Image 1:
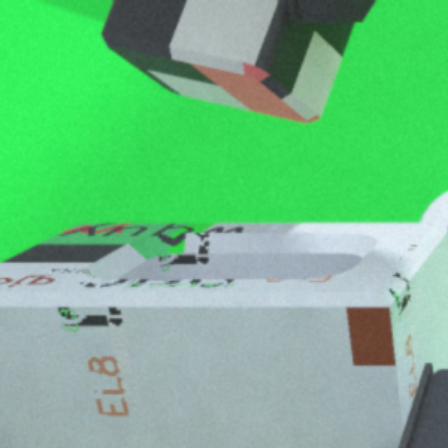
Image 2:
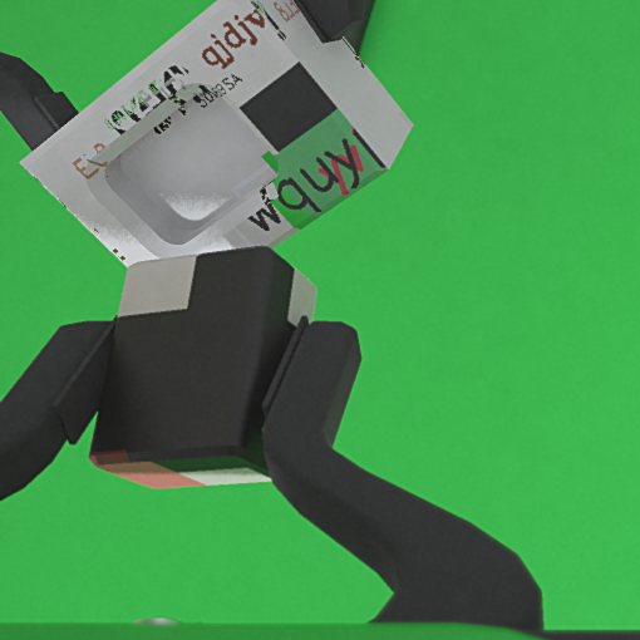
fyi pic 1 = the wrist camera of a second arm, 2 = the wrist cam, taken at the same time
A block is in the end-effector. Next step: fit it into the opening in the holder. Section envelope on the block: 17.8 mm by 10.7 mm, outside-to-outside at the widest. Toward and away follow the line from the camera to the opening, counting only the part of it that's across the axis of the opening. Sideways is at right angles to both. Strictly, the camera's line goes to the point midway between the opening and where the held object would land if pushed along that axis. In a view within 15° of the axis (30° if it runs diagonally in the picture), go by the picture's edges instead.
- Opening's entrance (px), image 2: (186, 177)
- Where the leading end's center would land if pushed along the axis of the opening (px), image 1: (232, 229)
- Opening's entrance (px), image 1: (237, 254)
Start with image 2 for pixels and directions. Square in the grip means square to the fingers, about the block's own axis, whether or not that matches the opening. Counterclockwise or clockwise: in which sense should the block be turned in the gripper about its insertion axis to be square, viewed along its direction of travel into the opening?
Clockwise
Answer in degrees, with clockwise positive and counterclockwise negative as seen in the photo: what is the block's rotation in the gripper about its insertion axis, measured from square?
-15°
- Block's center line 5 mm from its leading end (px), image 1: (228, 34)
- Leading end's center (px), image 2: (225, 273)
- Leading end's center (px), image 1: (209, 85)
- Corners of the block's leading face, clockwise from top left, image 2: (133, 262), (267, 244), (313, 283), (187, 298)
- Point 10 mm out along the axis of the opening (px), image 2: (151, 213)
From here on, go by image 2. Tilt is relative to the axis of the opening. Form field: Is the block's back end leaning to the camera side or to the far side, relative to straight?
The back end leans 26° to the far side.
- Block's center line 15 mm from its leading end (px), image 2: (203, 402)
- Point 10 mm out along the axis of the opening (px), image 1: (218, 138)
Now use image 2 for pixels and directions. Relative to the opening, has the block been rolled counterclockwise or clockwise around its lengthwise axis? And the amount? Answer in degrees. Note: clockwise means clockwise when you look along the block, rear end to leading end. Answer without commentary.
20° clockwise
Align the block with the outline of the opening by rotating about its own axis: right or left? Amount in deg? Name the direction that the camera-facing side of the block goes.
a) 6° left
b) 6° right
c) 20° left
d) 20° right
c
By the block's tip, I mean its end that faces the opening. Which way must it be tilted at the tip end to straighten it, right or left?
right
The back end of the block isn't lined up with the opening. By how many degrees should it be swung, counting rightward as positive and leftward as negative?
-24°
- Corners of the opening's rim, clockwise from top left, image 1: (92, 274), (154, 237), (366, 237), (329, 274)
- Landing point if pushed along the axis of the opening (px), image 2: (263, 221)
